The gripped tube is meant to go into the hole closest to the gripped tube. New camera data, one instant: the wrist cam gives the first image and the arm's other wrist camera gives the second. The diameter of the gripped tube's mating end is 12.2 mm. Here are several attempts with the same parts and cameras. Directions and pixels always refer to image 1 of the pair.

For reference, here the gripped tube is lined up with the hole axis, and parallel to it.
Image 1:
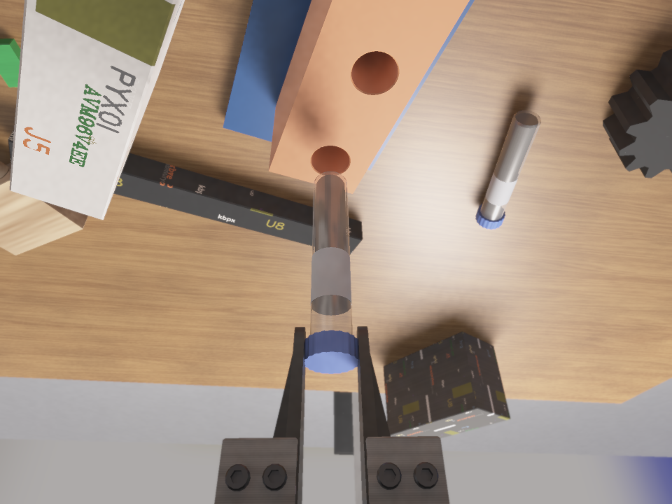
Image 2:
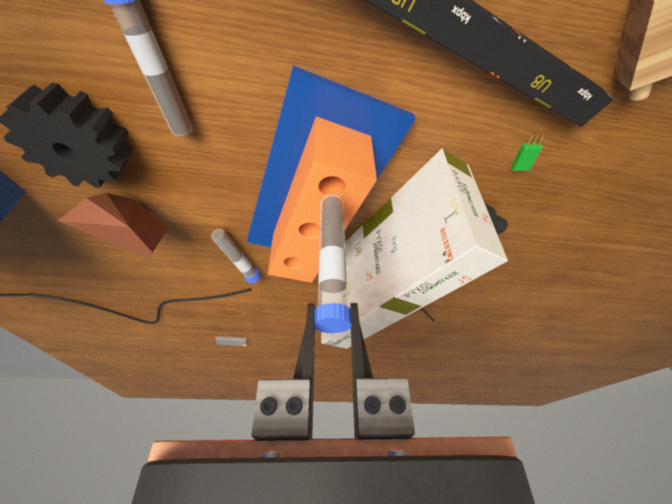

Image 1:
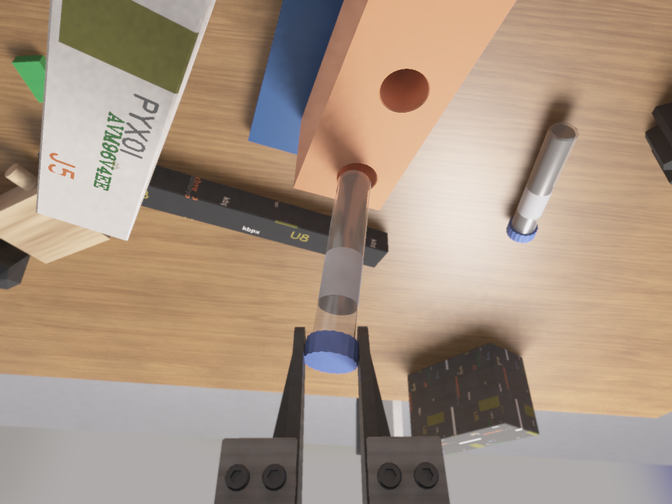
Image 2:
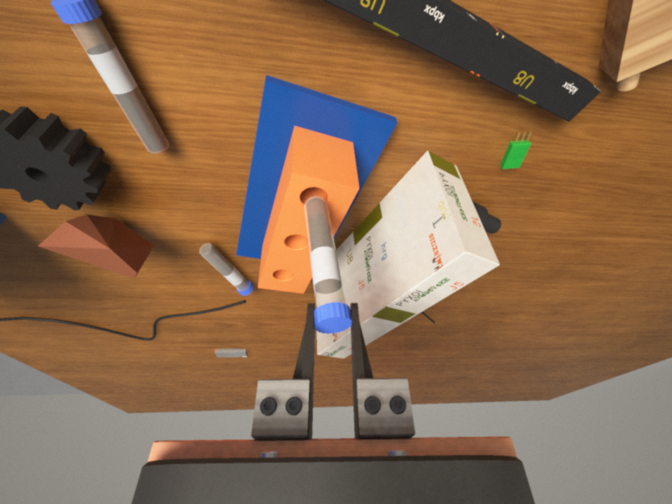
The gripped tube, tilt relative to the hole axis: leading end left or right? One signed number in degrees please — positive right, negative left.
5
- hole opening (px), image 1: x=356, y=178
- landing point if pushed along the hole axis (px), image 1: x=354, y=175
